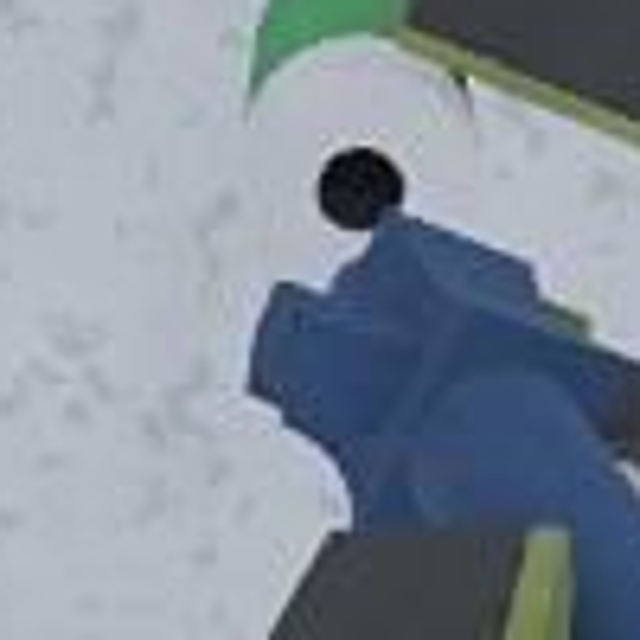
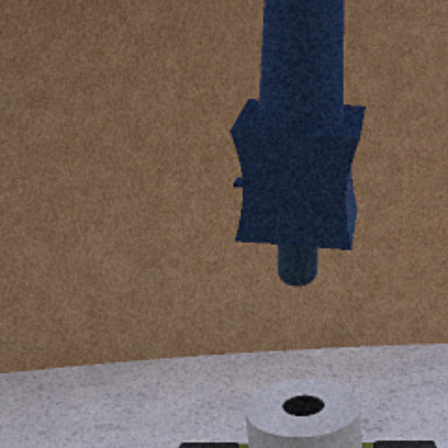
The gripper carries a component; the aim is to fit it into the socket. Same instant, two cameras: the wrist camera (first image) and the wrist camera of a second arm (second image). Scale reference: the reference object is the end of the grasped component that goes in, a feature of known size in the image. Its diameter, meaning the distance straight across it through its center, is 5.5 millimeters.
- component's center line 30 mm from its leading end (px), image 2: [302, 66]
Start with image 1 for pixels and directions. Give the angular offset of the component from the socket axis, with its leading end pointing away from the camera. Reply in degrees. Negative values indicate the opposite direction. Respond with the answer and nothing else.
-3
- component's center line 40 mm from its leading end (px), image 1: [610, 595]
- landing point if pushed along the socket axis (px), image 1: [360, 189]
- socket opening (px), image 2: [303, 405]
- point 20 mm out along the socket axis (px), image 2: [297, 279]
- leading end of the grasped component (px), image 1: [363, 289]
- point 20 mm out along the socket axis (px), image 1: [363, 287]
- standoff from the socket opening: 20.4 mm
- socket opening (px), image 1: [360, 190]
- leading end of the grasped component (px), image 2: [297, 276]
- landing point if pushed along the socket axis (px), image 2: [303, 405]
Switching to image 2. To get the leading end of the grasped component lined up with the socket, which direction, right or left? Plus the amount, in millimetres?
0.0 mm
